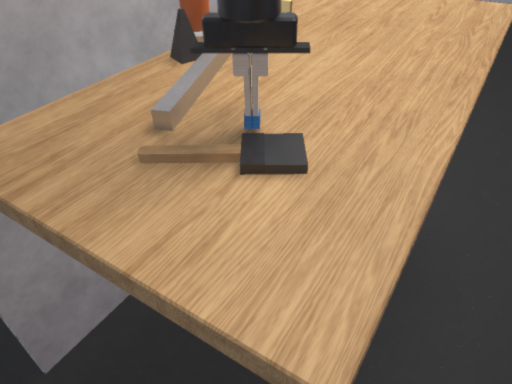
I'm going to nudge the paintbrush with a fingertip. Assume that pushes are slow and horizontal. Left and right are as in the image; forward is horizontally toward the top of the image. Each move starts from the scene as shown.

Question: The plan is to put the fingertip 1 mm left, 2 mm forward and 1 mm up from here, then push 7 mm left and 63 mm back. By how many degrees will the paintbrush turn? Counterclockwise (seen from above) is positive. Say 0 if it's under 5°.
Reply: 0

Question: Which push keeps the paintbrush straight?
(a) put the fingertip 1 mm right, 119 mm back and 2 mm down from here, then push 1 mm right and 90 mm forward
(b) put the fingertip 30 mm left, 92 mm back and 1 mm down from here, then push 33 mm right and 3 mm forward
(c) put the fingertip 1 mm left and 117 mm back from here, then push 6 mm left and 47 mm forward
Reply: (c)

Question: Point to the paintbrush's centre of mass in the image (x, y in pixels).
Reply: (244, 153)

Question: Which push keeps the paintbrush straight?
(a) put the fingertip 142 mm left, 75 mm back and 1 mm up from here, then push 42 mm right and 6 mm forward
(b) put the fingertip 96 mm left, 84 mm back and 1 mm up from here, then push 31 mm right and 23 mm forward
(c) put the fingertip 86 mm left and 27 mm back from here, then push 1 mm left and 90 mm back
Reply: (a)

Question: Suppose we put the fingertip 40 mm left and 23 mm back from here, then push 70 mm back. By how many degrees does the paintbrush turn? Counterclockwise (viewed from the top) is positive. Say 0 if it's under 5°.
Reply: 34

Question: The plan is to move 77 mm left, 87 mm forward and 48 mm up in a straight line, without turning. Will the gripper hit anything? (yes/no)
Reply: no

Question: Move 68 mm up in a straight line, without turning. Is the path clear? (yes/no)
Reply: yes

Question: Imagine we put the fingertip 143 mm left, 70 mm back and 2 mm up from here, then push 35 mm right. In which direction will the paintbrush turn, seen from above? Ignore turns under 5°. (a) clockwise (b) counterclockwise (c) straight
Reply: c

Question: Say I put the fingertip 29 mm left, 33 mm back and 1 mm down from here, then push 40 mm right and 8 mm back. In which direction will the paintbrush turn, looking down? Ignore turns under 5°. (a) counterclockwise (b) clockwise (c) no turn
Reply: b
